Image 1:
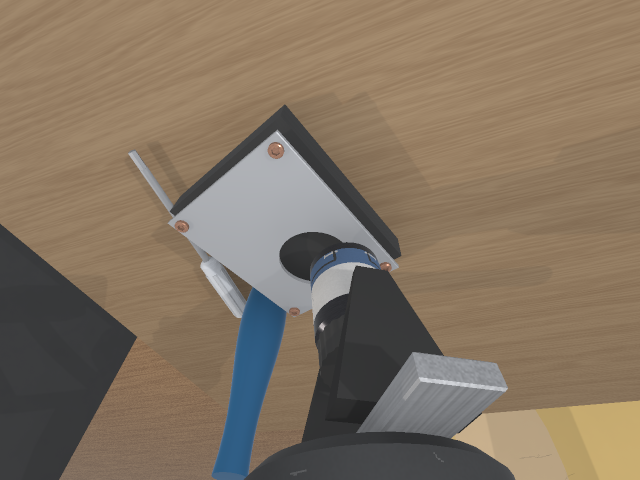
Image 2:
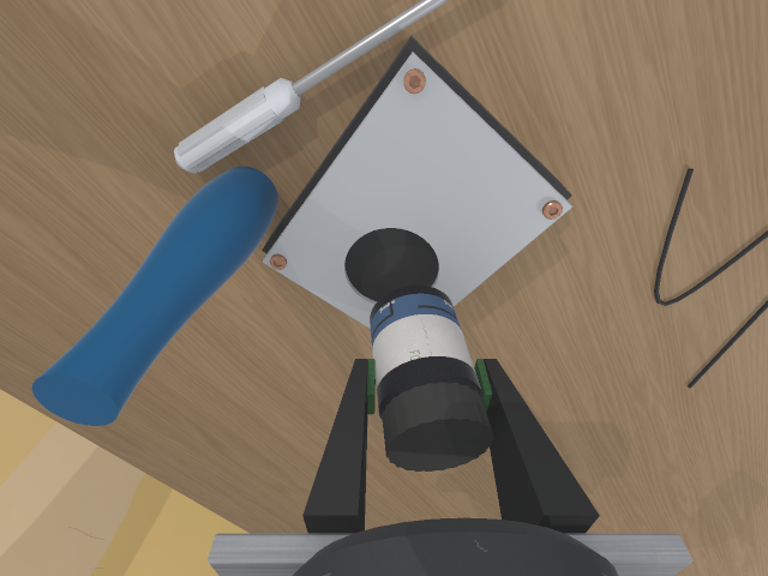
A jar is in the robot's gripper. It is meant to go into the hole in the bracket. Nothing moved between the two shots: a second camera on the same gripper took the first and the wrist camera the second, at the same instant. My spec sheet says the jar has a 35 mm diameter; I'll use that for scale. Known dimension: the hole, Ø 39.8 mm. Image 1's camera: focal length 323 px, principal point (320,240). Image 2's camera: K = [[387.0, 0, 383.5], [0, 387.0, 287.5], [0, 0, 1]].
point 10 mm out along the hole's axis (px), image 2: (390,284)

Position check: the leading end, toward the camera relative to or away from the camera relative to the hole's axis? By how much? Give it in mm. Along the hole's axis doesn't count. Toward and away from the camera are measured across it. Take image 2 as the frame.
away, 14 mm
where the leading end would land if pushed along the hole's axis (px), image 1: (343,253)
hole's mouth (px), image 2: (391,270)
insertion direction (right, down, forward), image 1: [0.05, -0.65, 0.76]
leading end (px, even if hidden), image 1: (343,268)
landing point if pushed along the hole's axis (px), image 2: (410,297)
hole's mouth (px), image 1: (314,260)

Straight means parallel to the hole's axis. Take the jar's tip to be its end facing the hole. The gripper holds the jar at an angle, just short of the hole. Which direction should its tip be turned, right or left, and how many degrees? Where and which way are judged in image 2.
Right, 8.3 degrees

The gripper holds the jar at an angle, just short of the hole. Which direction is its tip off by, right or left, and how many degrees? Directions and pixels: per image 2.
Left, 8.3 degrees
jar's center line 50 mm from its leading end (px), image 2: (434,424)
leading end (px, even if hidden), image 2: (411,313)
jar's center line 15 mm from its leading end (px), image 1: (348,288)
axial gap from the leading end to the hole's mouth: 11 mm

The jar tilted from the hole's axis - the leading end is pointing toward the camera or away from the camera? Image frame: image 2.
toward

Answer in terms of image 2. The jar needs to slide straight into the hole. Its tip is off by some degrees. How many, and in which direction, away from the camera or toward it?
5.4 degrees, toward the camera.
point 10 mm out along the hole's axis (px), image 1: (313,273)
